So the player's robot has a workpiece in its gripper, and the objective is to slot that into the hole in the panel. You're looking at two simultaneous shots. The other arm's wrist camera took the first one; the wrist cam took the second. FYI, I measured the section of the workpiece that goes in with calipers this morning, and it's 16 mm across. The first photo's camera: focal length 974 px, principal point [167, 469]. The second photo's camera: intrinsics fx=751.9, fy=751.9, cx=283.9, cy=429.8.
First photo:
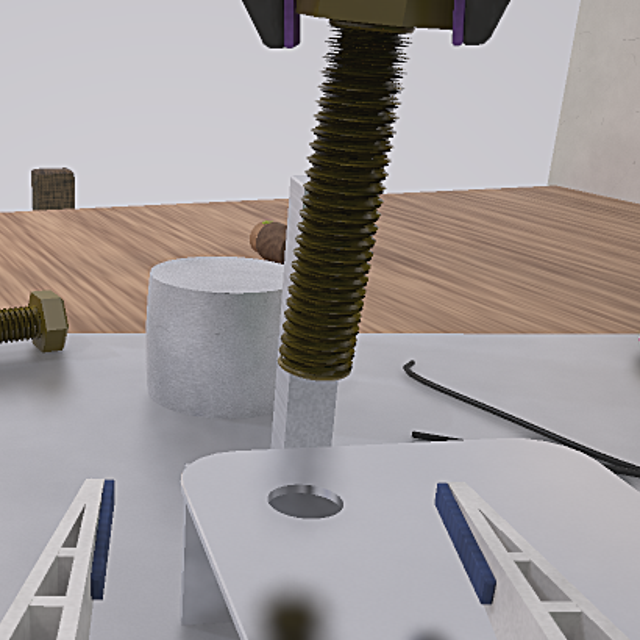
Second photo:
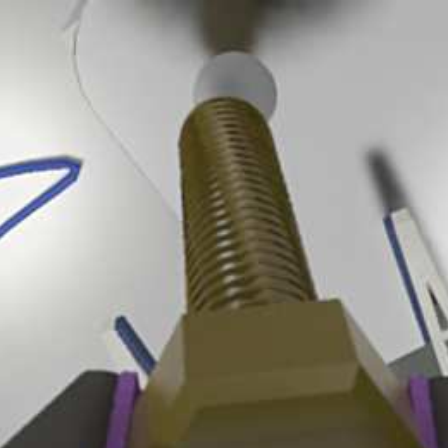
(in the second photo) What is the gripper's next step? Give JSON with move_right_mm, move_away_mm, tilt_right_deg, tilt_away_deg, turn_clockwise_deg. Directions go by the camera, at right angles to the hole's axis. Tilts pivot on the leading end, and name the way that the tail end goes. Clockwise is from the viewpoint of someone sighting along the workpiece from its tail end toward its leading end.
{"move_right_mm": 1.7, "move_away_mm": 3.0, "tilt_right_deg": -4, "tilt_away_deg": 0, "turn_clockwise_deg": 0}
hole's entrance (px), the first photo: [305, 501]
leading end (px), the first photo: [313, 367]
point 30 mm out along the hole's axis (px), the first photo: [317, 370]
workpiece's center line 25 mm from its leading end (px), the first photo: [333, 249]
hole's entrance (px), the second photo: [235, 97]
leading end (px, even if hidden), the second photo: [225, 142]
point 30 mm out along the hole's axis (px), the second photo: [235, 161]
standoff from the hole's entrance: 29 mm
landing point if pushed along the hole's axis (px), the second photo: [227, 80]
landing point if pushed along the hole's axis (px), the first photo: [302, 494]
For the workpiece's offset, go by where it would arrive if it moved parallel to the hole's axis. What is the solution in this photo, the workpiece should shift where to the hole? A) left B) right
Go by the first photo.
B
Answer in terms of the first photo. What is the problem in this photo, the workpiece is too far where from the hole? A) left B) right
A
